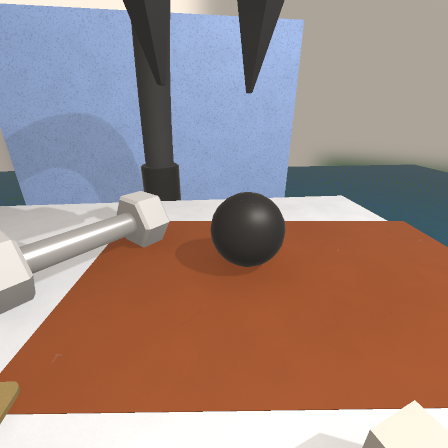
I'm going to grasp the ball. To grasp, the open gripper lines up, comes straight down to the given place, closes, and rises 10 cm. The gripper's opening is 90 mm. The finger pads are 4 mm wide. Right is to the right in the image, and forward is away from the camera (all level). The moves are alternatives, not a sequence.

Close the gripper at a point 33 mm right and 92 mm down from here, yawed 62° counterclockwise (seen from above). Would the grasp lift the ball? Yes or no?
No

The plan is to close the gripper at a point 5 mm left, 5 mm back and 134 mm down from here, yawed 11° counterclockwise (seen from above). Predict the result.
A finger hits the ball on the way in.

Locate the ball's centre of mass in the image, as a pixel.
(247, 229)

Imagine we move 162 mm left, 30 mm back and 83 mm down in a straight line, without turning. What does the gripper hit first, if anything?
Nothing

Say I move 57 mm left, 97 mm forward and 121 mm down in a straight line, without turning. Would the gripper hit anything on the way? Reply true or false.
true

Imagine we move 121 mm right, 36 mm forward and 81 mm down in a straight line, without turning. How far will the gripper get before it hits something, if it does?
All the way
